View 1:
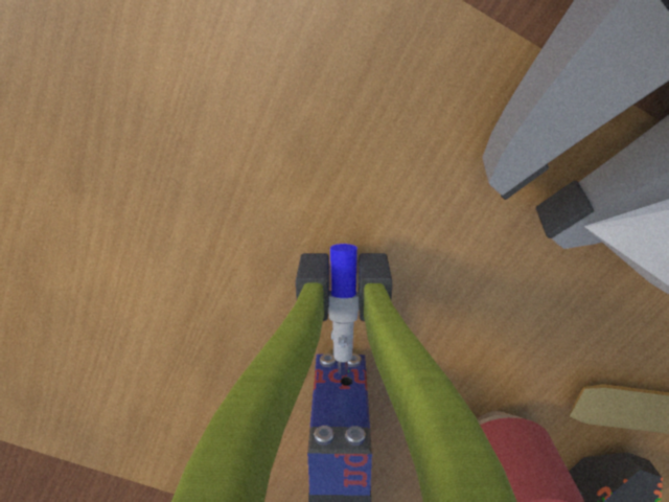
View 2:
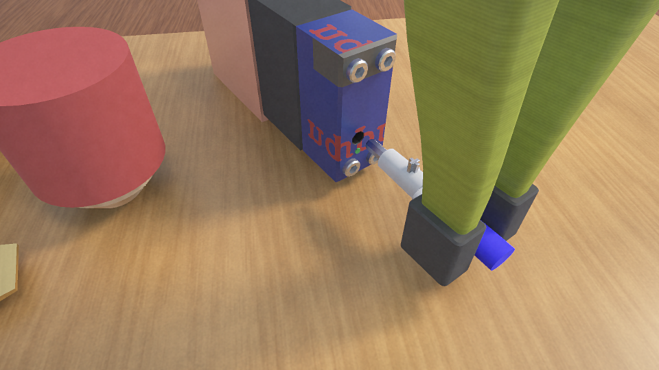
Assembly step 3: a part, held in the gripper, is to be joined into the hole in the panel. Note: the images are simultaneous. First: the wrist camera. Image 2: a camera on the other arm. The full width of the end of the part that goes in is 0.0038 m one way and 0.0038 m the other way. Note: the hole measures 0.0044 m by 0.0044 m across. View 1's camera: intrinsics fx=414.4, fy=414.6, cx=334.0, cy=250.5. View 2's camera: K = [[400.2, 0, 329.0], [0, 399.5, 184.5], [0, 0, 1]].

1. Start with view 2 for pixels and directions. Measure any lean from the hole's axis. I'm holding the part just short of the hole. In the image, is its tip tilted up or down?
Up
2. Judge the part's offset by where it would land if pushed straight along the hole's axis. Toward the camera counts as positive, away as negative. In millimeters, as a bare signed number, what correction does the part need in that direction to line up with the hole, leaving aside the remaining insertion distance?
1
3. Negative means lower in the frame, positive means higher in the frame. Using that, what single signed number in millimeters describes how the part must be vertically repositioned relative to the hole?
-1 mm
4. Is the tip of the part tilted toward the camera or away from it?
toward
